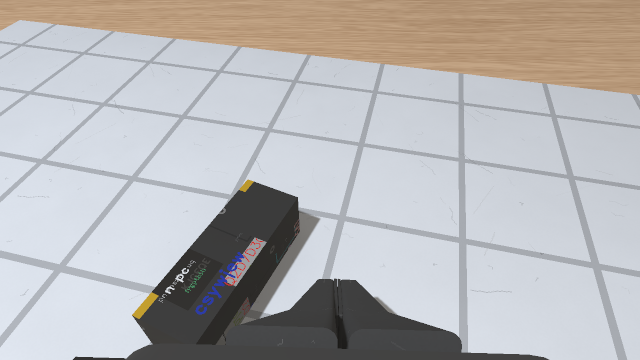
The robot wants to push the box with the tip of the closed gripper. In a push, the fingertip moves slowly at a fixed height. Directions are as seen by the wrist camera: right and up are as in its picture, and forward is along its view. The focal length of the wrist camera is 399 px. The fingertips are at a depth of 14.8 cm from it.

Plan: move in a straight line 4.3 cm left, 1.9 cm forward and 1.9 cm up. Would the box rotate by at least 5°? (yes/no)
yes

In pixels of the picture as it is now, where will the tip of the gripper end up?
[230, 239]

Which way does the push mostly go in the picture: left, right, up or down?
left

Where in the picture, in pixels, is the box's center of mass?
[230, 266]

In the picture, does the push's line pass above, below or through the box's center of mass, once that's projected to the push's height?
Above it

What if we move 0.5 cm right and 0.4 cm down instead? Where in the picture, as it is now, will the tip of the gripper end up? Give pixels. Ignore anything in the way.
[351, 309]
